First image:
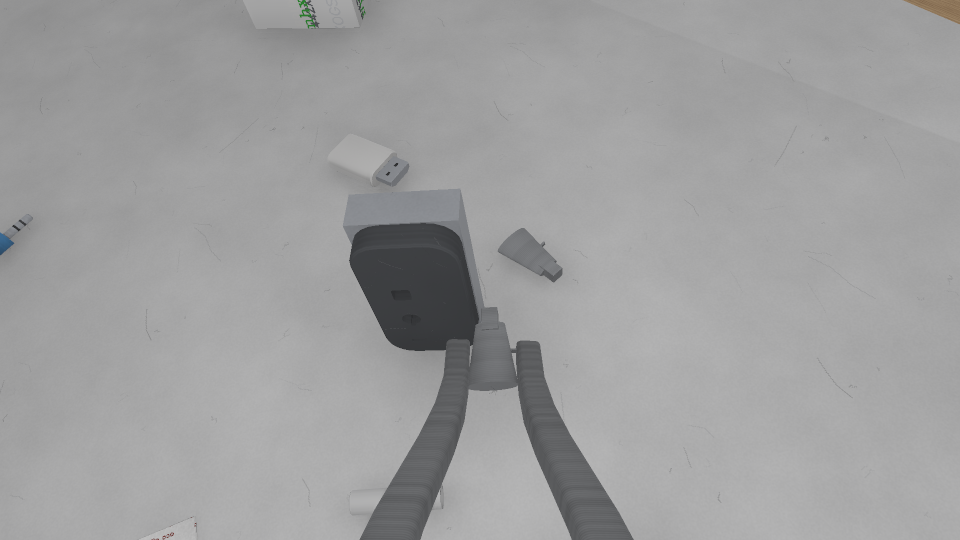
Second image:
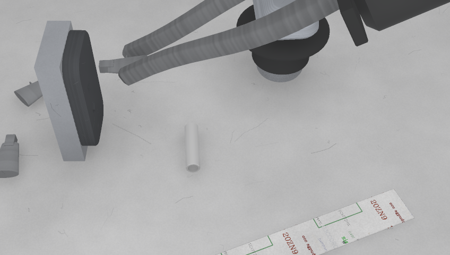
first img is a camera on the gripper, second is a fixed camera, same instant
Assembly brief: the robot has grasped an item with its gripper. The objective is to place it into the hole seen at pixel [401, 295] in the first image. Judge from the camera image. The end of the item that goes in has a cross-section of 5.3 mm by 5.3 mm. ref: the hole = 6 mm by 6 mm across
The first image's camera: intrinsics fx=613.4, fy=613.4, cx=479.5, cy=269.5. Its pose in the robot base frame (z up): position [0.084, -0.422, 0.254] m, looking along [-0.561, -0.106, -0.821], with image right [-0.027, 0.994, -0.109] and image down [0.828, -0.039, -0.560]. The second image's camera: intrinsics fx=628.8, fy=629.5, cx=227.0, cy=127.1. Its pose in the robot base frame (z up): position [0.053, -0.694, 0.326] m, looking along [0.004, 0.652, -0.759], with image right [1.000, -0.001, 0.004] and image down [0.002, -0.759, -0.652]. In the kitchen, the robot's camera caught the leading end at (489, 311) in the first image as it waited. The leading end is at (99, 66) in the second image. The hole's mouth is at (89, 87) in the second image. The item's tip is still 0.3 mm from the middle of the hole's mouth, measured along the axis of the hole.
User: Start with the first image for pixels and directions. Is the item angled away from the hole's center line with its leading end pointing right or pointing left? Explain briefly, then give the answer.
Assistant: Leading end at (489, 311)
20 mm back along its center line: (491, 367)
If it were straight, that would be at (488, 367)
The difference has a component of 3.3 px right
At about 3.26 px/mm, that's 3.3 / 3.26 = 1.0 mm
Its tail end leans asin(1.0 / 20) = 3° that way, so its leading end points left
=> left
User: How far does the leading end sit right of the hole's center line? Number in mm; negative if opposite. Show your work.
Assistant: Leading end at (489, 311), hole at (401, 295)
Gap along the axis ≈ 0.3 mm
Pushed straight in, it lands at (489, 310)
Its miss has a component of 88.8 px right
Scale that way ≈ 3.13 px/mm
Offset = 88.8 / 3.13 = 28.4 mm
=> 28.4
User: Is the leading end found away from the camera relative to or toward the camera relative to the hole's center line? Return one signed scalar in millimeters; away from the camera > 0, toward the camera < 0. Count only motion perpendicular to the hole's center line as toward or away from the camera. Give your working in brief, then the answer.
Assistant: The first image: leading end at (489, 311), hole at (401, 295)
The second image: leading end at (99, 66), hole at (89, 87)
Let g be the gap along the axis, d the offset away from the first image's camera, and s the offset to the right in the first image
s ≈ 28.3 mm
In the first image it looks 2.0 mm out along the axis: 0.86 g + 0.52 d - 0.04 s = 2.0
In the second image it looks -11.4 mm across the axis (down is positive): 0.82 d - 0.57 s = -11.4
Solving: g = 0.2 mm, d = 5.8 mm
=> 5.8
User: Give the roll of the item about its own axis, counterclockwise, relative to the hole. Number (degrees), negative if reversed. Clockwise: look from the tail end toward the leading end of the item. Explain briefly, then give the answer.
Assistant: Across its leading end, its midline runs from (481, 311) to (497, 310)
Matched to the hole, that would run from (481, 311) to (497, 310)
So it's rolled about 0°
=> 0
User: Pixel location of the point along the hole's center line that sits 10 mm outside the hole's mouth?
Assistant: (398, 323)
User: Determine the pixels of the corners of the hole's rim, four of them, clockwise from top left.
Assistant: (390, 290), (409, 289), (412, 299), (394, 300)
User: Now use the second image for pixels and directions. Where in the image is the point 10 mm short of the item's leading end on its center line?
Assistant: (117, 66)
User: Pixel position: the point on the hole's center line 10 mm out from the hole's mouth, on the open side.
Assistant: (108, 87)
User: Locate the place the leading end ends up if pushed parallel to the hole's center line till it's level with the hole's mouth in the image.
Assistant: (99, 66)
